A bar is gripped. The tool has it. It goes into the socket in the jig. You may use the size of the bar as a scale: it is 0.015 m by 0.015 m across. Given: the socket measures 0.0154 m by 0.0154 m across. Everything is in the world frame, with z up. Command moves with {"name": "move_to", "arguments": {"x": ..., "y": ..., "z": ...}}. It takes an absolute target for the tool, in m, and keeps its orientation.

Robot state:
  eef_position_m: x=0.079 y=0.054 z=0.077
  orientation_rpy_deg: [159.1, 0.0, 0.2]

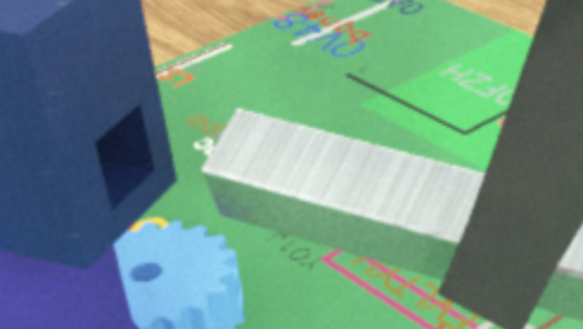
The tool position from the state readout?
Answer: x=0.079 y=0.054 z=0.077
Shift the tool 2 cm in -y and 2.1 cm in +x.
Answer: {"name": "move_to", "arguments": {"x": 0.100, "y": 0.034, "z": 0.077}}
